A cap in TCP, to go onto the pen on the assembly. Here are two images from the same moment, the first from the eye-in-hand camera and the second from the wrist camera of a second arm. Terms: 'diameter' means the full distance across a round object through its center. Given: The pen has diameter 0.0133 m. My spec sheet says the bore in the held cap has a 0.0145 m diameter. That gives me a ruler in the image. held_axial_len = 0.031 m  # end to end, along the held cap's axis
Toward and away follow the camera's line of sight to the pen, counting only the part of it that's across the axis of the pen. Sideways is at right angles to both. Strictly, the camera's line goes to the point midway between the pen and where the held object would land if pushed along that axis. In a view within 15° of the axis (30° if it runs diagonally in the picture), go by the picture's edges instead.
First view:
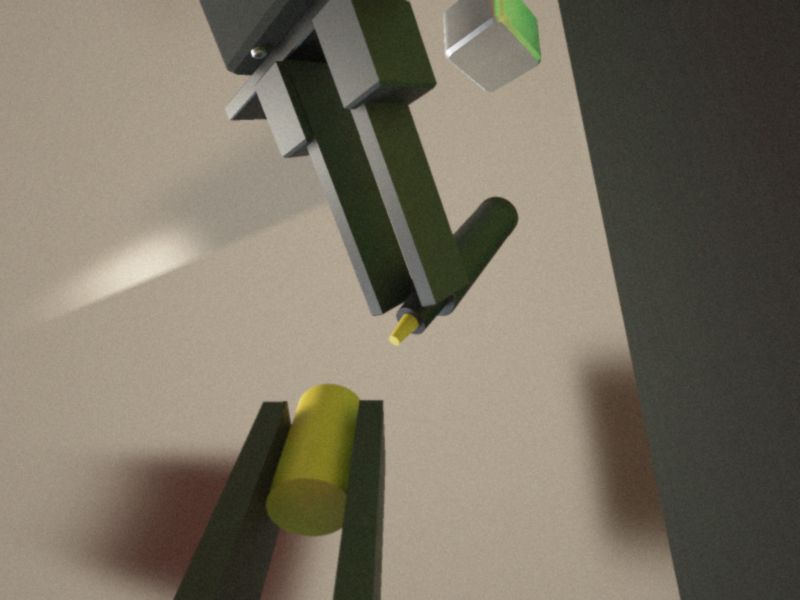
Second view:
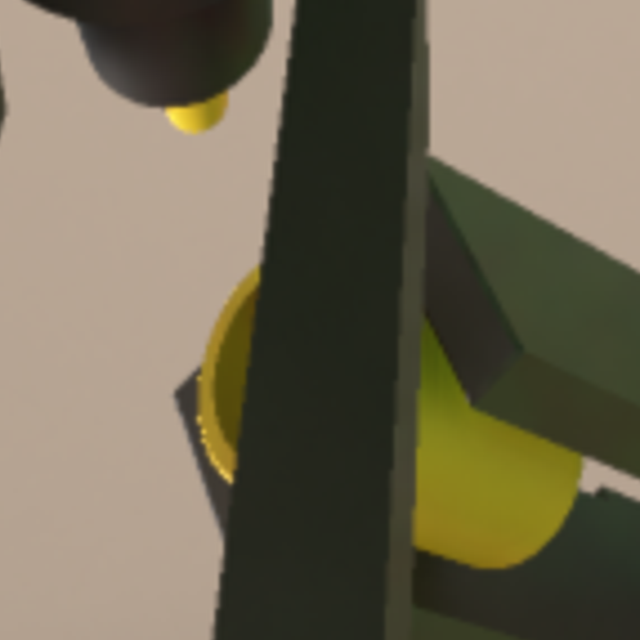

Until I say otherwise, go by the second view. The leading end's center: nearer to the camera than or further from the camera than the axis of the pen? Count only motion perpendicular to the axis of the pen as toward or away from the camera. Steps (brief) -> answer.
The second view: leading end at [283, 361], pen at [198, 105]
The first view: leading end at [331, 409], pen at [394, 340]
Let g be the gap along the axis, d the offset away from the second view's camera, and s the offset to the right in the second view
s ≈ 2.3 mm
In the second view it looks 20.4 mm out along the axis: 0.48 g - 0.88 d + 0.02 s = 20.4
In the first view it looks 25.8 mm out along the axis: 0.82 g + 0.41 d - 0.4 s = 25.8
Solving: g = 34.7 mm, d = -4.2 mm
So: Nearer
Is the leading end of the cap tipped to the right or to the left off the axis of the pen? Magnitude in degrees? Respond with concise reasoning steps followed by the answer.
Leading end at [283, 361]
30 mm back along its center line: [497, 449]
If it were straight, that would be at [308, 495]
The difference has a component of 191.7 px to the right
At about 11.37 px/mm, that's 191.7 / 11.37 = 16.9 mm
Its tail end leans asin(16.9 / 30) = 34° that way, so its leading end points to the left
So: Left, 34°
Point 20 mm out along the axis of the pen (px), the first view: [360, 381]
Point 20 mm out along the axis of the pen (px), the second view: [226, 237]
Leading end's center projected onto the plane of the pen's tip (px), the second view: [244, 152]
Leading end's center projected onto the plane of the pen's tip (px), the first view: [396, 332]
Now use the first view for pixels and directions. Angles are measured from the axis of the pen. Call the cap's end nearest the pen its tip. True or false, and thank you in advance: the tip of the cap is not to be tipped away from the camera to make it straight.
True
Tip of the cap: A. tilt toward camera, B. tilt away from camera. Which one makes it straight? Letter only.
A
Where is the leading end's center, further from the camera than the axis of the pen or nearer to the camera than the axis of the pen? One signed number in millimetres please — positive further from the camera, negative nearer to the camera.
-4.6
